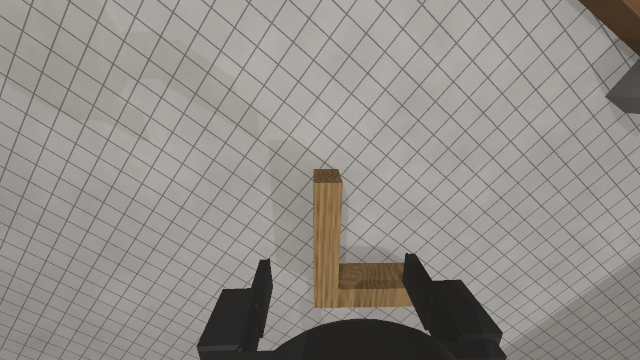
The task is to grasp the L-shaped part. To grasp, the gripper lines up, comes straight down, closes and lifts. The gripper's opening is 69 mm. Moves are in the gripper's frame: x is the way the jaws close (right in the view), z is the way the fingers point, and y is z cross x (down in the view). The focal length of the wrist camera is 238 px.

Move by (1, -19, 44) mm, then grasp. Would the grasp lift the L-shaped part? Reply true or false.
false

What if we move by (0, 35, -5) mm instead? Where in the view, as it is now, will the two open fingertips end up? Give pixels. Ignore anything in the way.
(276, 330) and (400, 324)

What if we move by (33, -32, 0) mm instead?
(334, 215) and (478, 210)
